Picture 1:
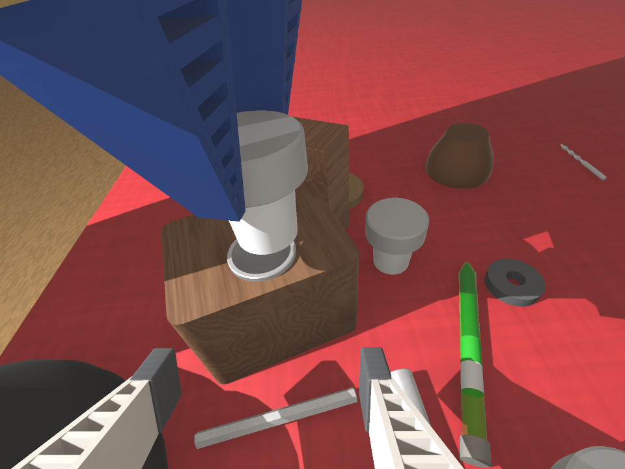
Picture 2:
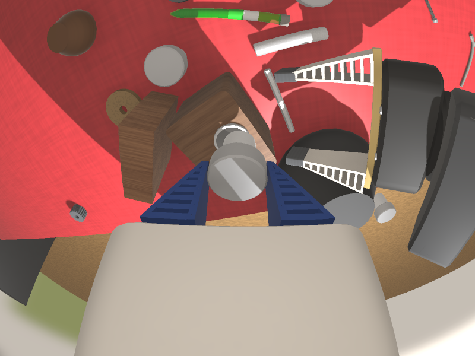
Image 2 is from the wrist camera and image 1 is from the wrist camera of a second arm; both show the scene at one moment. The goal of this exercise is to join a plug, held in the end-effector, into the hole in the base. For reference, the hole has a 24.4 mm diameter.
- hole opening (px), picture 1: (261, 250)
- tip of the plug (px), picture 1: (267, 232)
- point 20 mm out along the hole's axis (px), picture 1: (250, 213)
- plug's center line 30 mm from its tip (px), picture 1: (249, 156)
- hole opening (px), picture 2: (232, 141)
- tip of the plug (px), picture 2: (239, 144)
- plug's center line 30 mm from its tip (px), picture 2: (237, 172)
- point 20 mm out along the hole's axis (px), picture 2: (231, 156)
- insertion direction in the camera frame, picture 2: [0.01, -0.65, 0.76]
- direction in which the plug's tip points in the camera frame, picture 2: [0.05, -0.65, 0.76]
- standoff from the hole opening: 16.6 mm
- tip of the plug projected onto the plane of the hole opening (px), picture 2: (239, 132)
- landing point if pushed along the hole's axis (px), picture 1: (275, 262)

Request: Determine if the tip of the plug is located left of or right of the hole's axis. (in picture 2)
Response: right

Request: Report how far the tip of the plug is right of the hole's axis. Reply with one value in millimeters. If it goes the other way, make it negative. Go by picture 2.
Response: 5.3

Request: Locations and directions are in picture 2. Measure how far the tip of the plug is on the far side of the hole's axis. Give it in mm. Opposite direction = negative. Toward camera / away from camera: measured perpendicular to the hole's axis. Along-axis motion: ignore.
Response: -8.1

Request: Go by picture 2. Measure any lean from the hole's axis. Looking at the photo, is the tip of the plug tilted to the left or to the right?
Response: To the right.

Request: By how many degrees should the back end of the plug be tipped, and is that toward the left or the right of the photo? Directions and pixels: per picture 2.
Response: 2°, toward the right.
